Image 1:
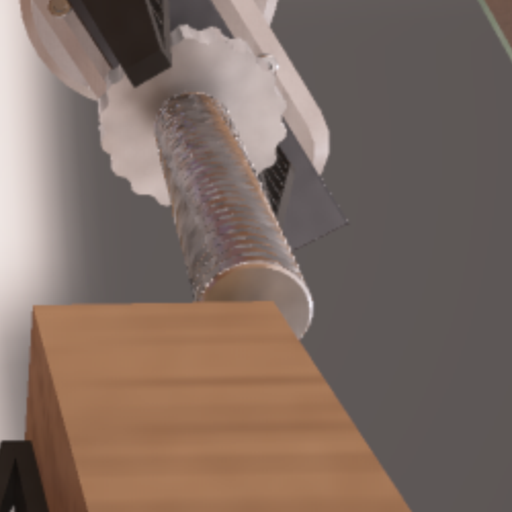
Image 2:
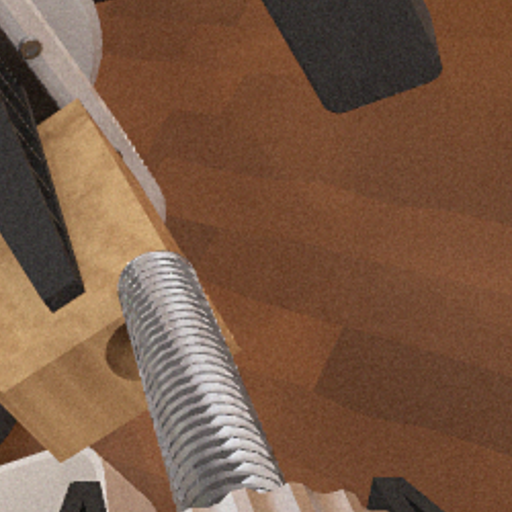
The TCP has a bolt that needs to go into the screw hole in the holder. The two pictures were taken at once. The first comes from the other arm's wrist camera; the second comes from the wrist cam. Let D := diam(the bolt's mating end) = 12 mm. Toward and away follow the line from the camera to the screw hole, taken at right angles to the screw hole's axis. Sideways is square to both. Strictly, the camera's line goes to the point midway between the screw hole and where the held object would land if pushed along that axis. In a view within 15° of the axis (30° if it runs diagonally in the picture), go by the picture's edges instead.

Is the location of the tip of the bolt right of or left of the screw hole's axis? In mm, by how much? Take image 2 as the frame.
Right, 5.5 mm
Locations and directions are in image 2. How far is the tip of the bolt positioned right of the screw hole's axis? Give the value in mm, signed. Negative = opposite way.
5.5
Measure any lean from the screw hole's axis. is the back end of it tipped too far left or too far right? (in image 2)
left
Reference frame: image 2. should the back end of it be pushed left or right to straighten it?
right
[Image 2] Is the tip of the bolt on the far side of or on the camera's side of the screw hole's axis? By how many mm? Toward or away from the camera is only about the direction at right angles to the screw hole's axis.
Camera's side, 11.6 mm
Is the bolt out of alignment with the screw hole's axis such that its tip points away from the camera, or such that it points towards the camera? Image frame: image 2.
Away
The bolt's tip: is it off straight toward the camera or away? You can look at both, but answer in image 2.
Away, by 9.7°.
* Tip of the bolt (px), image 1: (255, 312)
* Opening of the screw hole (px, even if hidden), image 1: (151, 376)
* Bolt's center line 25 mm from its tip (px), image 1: (222, 215)
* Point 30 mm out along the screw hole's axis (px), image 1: (94, 238)
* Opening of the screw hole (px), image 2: (147, 347)
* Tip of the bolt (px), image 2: (156, 284)
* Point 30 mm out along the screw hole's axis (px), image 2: (220, 496)
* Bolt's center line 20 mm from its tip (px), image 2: (184, 362)
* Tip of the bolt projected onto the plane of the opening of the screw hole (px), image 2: (154, 279)
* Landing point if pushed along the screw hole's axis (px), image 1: (259, 319)
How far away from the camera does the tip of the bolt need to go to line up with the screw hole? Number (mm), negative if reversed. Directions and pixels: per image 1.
1.3
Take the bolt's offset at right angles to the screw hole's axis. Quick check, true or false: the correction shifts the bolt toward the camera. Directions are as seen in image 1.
False
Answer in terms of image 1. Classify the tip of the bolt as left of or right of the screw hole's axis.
Right
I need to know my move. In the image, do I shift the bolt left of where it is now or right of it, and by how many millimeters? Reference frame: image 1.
Left of it, 12.7 mm
